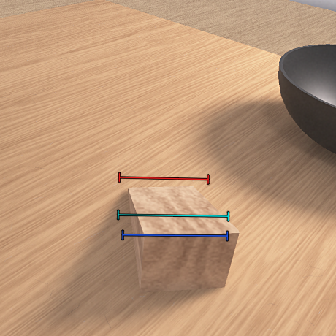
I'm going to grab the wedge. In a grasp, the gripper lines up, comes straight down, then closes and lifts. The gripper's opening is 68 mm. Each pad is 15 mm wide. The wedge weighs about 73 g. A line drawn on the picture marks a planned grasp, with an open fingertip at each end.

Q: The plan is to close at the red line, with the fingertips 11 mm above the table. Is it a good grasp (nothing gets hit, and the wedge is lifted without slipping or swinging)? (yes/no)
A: no
